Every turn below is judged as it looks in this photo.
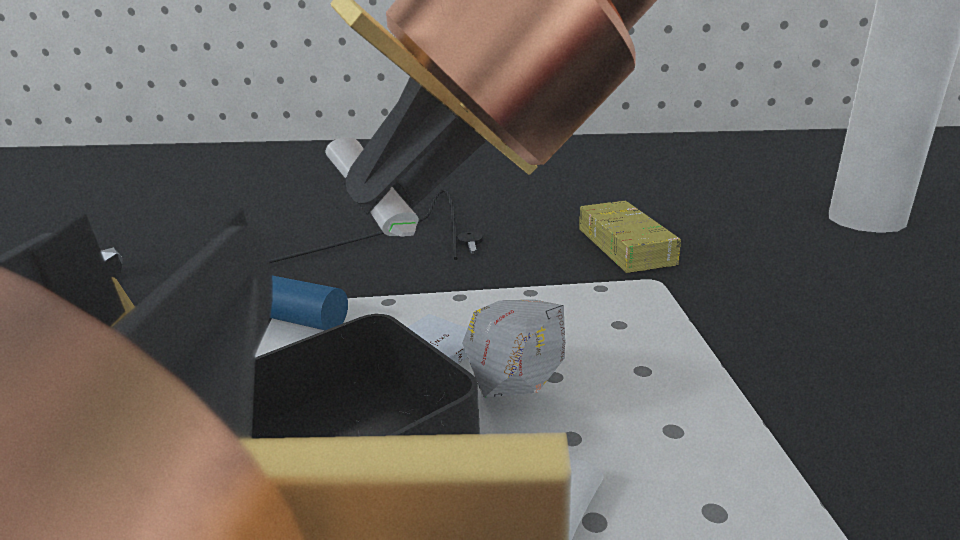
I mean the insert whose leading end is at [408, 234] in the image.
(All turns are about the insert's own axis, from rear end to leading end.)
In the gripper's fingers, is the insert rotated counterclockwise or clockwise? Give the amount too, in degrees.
Counterclockwise, 24°

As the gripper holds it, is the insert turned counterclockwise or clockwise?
Counterclockwise
